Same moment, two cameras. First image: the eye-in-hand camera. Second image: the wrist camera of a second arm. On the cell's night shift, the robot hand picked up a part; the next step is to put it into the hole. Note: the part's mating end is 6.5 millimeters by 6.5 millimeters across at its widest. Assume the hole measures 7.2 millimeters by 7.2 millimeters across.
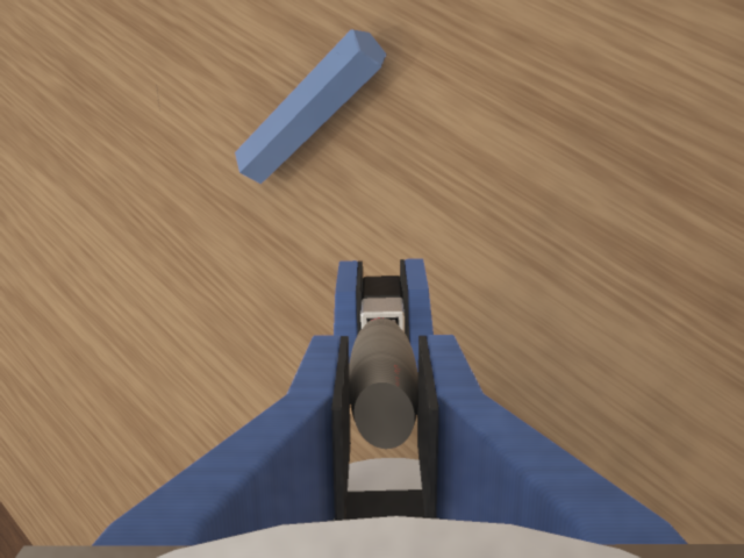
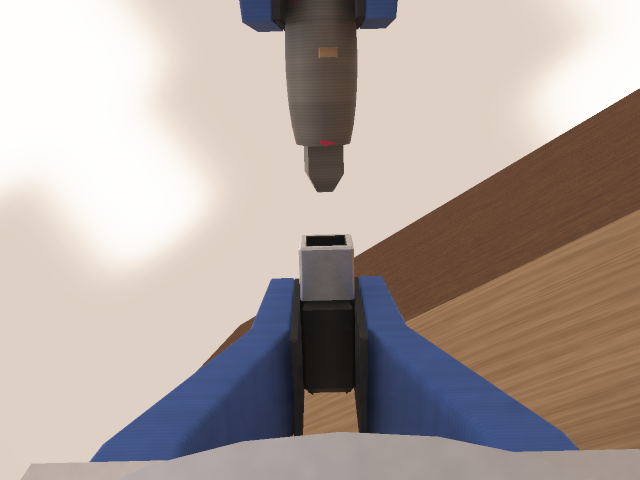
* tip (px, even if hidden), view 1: x=382, y=329
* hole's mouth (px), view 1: x=383, y=332
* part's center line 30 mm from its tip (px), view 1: x=383, y=393
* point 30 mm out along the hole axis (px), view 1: x=384, y=392
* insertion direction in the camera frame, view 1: [0.01, -0.31, 0.95]
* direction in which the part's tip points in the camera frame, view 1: [0.01, -0.31, 0.95]
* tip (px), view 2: x=324, y=190
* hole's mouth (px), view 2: x=325, y=240
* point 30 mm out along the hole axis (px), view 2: x=322, y=73
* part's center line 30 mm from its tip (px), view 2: x=320, y=23
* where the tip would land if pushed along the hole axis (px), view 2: x=325, y=234
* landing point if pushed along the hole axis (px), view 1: x=382, y=315
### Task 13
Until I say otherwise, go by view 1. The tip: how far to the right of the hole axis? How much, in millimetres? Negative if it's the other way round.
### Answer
-0.1
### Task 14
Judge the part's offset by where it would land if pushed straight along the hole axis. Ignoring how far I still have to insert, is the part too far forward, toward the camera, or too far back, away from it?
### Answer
It's too far forward.
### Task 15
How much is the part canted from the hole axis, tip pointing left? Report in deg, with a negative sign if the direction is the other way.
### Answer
0
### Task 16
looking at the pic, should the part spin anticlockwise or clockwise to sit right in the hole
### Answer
clockwise
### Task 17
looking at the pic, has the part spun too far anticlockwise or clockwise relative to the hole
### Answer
anticlockwise
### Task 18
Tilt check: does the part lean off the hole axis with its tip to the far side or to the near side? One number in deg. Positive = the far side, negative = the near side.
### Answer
0
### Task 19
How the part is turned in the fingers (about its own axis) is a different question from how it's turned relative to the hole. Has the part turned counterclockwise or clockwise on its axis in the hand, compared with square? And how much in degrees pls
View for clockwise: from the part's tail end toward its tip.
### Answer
counterclockwise, 10°
